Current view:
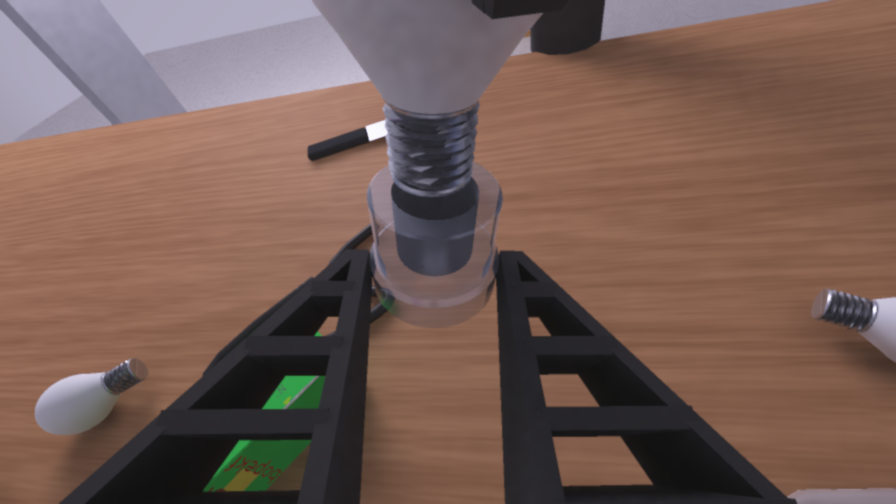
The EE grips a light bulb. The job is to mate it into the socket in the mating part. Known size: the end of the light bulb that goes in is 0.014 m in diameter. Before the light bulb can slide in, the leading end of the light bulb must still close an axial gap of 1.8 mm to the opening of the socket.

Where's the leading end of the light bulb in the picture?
x=431, y=172

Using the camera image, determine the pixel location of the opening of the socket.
x=435, y=190

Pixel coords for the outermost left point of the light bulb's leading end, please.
x=391, y=172

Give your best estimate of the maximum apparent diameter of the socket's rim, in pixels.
88 px

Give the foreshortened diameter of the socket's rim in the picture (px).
56 px

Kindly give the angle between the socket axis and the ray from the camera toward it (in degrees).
51°

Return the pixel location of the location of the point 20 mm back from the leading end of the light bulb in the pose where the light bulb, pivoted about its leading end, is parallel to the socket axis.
x=431, y=41

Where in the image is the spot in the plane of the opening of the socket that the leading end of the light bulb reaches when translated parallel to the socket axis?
x=431, y=181

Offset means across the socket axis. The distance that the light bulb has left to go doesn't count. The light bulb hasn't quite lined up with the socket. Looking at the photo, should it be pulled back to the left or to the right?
It should be pulled back to the right.

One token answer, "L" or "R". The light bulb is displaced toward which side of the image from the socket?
L

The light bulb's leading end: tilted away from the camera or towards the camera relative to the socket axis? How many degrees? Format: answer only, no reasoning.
0°

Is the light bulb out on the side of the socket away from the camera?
Yes

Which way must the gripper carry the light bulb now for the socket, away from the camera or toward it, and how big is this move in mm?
Toward the camera, 2 mm.
